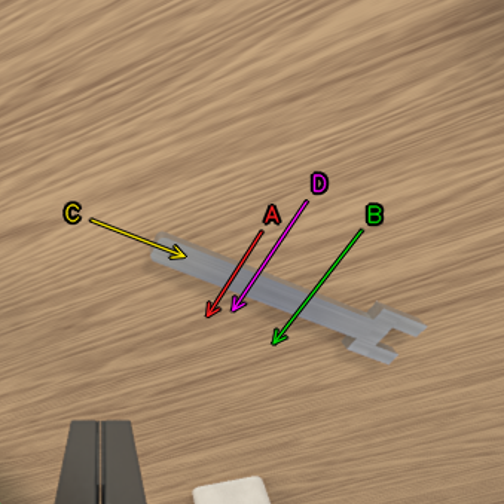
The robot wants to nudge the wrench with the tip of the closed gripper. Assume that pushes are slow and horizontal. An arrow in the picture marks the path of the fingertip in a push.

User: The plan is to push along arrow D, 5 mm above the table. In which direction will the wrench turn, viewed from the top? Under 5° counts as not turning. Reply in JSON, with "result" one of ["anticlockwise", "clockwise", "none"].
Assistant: {"result": "anticlockwise"}
